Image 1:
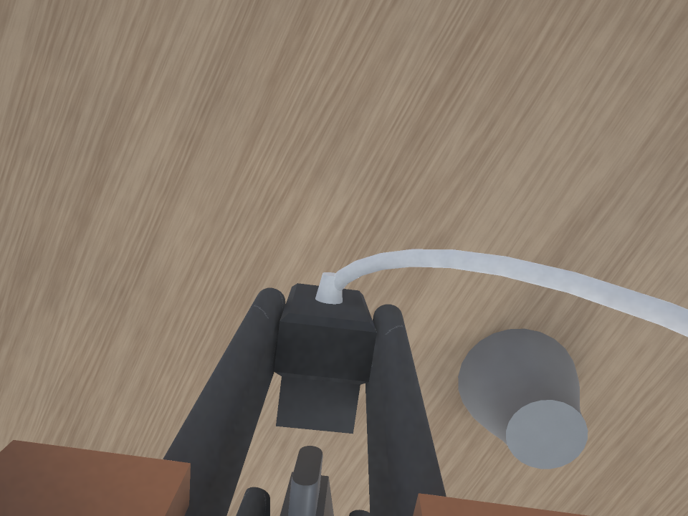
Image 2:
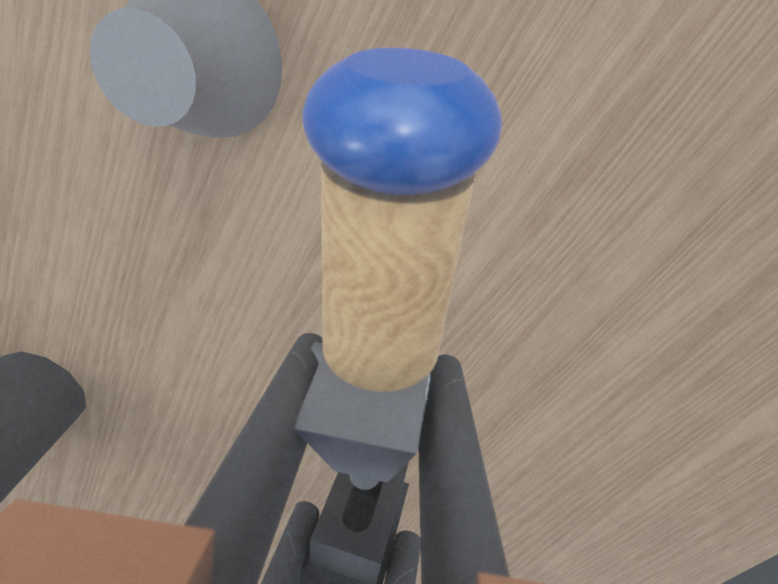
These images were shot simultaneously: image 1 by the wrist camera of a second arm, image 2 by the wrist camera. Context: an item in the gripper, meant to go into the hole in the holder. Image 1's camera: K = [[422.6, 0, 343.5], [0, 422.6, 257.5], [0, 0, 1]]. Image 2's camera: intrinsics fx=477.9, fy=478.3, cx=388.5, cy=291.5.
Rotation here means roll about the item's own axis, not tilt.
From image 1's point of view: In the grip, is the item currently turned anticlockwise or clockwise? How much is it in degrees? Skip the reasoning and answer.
Anticlockwise, 5 degrees
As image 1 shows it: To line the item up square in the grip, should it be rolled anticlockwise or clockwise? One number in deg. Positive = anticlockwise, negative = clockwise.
-5
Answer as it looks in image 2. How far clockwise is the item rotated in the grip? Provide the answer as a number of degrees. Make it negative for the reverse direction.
+5
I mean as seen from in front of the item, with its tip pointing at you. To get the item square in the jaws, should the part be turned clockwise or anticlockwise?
Clockwise
